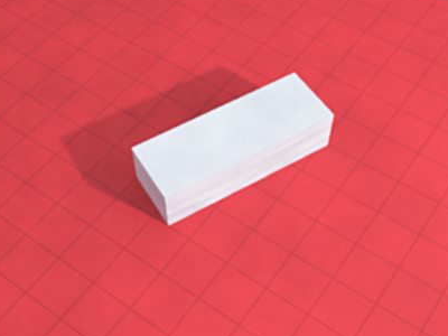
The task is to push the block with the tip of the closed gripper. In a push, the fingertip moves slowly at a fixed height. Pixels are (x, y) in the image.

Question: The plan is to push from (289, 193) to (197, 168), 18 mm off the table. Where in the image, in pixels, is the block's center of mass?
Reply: (233, 146)

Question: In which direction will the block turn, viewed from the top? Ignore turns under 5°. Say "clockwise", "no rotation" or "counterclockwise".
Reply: clockwise
